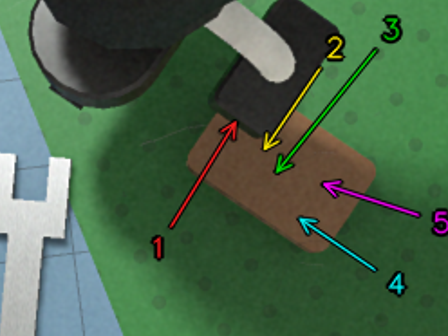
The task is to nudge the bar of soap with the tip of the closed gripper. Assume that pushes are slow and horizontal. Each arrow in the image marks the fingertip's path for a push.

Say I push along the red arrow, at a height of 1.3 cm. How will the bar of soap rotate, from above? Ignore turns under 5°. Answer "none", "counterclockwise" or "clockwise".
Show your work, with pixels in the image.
The push goes from (170, 226) to (235, 122).
In the image, it goes mostly up.
The center of mass is at (279, 167).
The push's line passes left of the center of mass.
Pushing up, left of the center of mass, turns it clockwise.
Answer: clockwise
